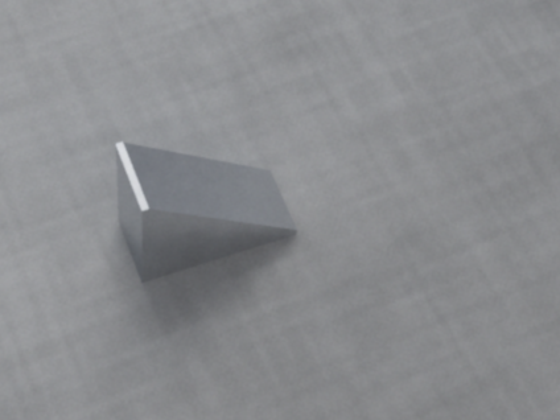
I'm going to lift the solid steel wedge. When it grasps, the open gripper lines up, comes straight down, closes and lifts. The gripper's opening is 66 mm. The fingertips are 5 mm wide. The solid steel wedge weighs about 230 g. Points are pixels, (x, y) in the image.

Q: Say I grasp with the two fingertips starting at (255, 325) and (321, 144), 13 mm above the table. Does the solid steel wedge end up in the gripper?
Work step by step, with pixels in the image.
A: Way in: clear.
Between the pads: nothing. They close 5 mm to the side of it.
Answer: No
